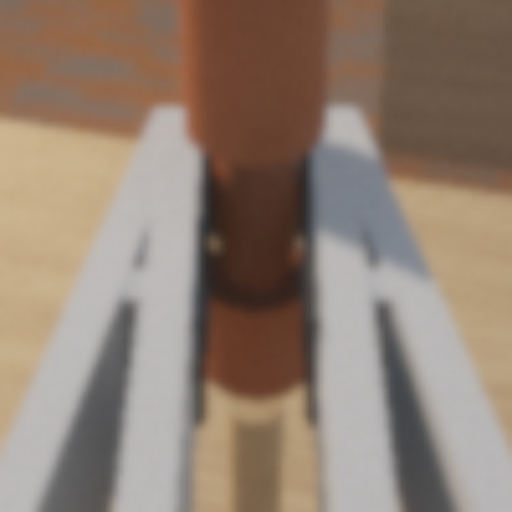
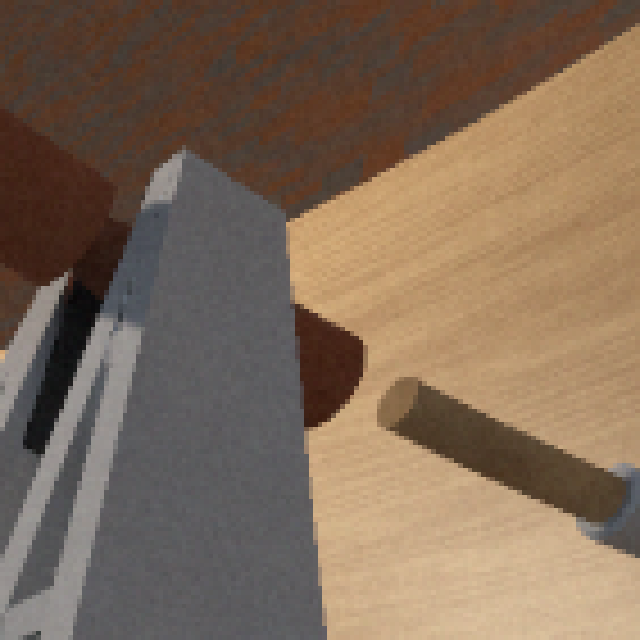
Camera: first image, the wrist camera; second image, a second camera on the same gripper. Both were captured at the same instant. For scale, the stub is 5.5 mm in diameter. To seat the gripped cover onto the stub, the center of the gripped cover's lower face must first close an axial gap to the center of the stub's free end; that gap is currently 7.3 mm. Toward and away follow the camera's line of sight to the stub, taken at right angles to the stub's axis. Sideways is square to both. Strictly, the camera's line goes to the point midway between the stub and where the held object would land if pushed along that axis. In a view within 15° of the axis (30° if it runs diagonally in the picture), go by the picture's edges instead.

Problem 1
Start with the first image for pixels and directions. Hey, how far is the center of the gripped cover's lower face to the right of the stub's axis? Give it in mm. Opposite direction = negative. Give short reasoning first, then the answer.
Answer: Leading end at x=256, y=364, stub at x=255, y=402
Gap along the axis ≈ 7.3 mm
Pushed straight on, it lands at x=256, y=419
Its miss has a component of 1.5 px to the right
Scale that way ≈ 10.5 px/mm
Offset = 1.5 / 10.5 = 0.1 mm
=> +0.1
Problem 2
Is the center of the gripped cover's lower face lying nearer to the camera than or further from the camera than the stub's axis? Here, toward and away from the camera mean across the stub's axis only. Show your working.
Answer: The first image: leading end at x=256, y=364, stub at x=255, y=402
The second image: leading end at x=329, y=383, stub at x=396, y=401
Let g be the gap along the axis, d the offset away from the first image's camera, and s the offset to the right in the first image
s ≈ 0.1 mm
In the first image it looks 3.5 mm out along the axis: 0.7 g + 0.71 d = 3.5
In the second image it looks 1.4 mm across the axis (down is positive): -0.68 d - 0.73 s = 1.4
Solving: g = 7.2 mm, d = -2.2 mm
=> Nearer
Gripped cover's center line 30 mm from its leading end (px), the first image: x=255, y=81
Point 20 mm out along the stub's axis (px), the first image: x=255, y=239
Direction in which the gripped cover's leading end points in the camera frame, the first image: [0.00, 0.85, 0.53]
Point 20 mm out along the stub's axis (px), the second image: x=209, y=297
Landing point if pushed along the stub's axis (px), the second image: x=396, y=418
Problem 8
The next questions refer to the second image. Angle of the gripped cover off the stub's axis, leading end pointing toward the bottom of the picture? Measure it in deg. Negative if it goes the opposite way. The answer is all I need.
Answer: 0
